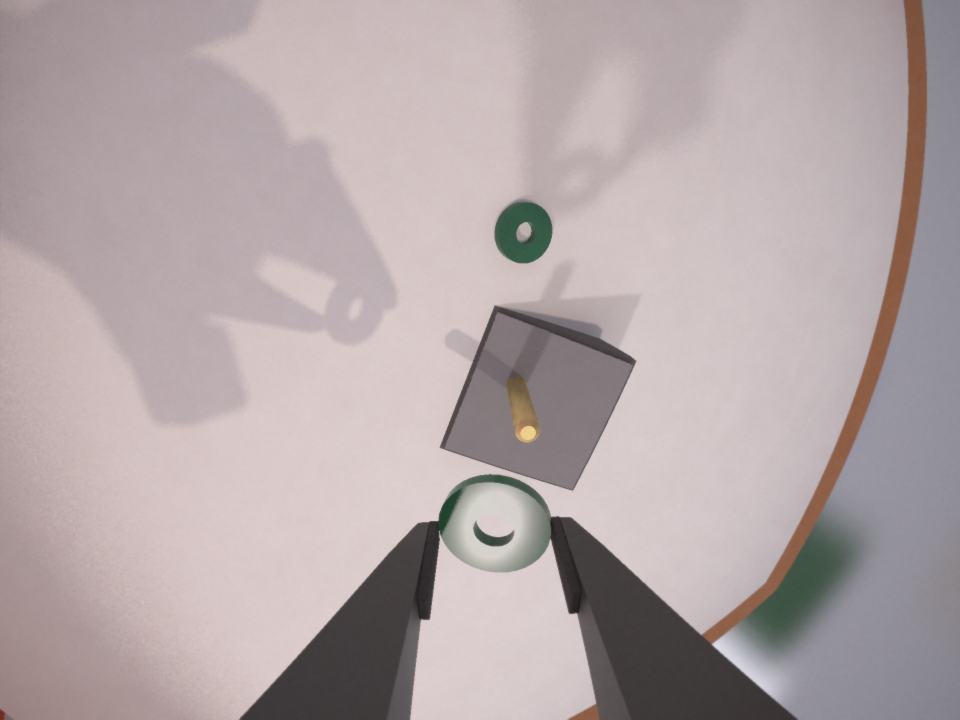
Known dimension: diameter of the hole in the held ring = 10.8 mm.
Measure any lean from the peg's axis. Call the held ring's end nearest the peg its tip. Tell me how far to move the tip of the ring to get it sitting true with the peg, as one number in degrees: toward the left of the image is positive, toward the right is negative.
10°
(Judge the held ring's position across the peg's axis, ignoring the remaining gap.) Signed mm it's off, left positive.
14.0 mm
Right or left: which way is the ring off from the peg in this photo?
It's off to the left.
